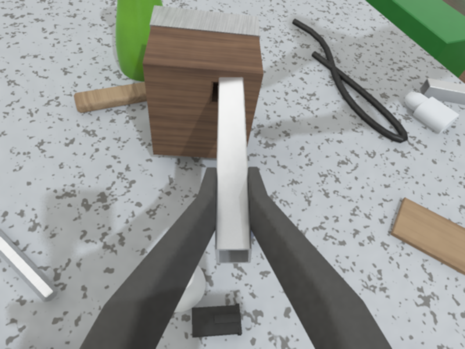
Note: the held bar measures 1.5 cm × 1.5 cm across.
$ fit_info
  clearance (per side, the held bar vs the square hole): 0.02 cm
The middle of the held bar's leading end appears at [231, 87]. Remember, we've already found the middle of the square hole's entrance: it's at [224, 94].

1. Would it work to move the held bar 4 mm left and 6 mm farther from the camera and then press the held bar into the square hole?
Not yet. Turn the held bar 7 degrees clockwise, as seen from its rear end. Then make that move, and guide it straight in.

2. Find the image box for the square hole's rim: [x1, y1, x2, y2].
[211, 83, 238, 104]

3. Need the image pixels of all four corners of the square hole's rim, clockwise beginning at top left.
[213, 83], [238, 85], [235, 104], [211, 103]

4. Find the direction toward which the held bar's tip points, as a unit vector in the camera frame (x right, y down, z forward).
[-0.01, -0.81, 0.59]

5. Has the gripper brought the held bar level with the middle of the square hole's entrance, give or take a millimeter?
yes

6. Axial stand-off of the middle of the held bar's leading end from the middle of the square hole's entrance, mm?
0 mm

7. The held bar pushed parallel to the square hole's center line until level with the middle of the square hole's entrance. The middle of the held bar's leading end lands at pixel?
[231, 87]
